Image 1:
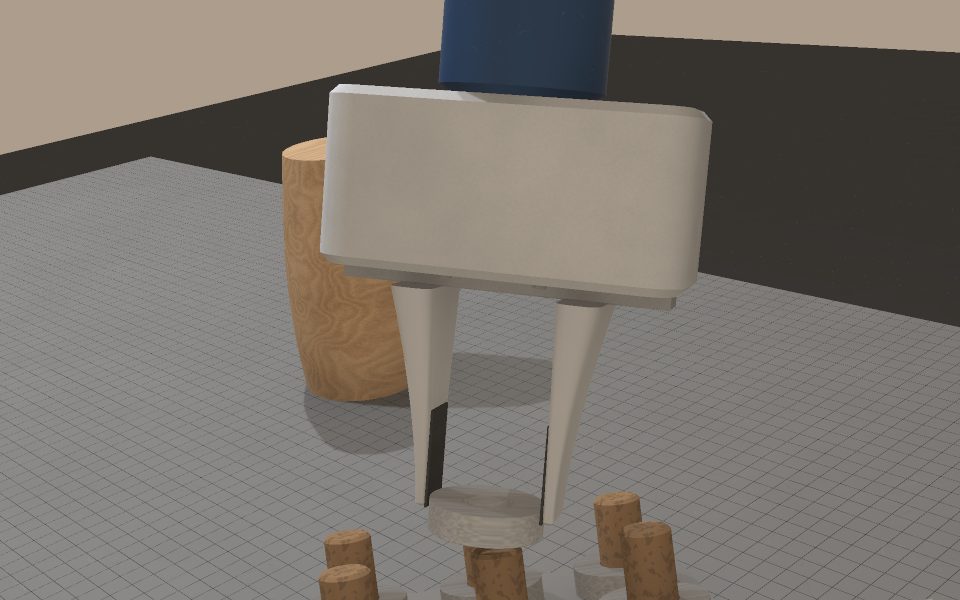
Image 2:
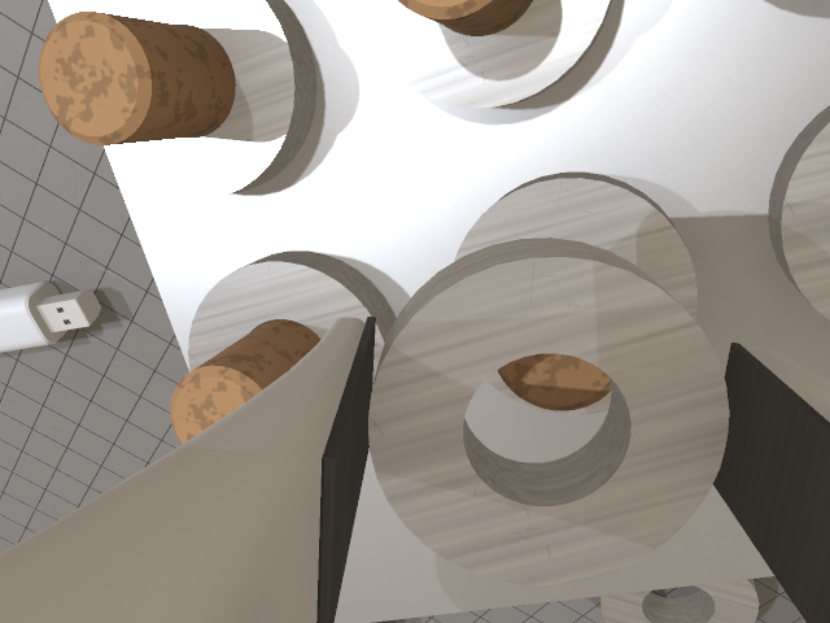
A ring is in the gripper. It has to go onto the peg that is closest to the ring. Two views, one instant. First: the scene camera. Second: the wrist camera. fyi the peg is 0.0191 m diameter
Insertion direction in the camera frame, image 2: [0.24, -0.27, 0.93]
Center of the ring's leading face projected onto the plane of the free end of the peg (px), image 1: (487, 551)
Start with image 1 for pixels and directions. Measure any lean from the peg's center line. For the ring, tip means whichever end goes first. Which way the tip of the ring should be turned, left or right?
It should be turned to the right.
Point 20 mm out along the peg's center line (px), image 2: (546, 405)
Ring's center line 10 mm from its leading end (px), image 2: (545, 428)
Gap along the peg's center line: 8.0 mm
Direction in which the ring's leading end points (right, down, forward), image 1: [-0.08, 0.99, 0.12]
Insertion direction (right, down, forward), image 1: [0.12, 0.99, 0.06]
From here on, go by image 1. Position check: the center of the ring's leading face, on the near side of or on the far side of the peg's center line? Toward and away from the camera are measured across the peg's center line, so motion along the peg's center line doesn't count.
Near side
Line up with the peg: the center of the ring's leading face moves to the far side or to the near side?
Far side
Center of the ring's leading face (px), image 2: (535, 395)
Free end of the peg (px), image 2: (558, 351)
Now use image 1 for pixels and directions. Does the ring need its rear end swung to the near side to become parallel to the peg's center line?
No
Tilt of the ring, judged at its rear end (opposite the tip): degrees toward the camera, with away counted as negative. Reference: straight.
4°
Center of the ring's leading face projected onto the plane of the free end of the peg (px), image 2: (540, 374)
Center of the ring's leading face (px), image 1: (485, 530)
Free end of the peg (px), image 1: (495, 548)
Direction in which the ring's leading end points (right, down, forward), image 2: [0.03, -0.29, 0.96]
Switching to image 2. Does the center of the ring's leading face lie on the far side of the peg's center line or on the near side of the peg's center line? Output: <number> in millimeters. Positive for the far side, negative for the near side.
4.0
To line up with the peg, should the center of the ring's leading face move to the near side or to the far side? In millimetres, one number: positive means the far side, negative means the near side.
-4.0
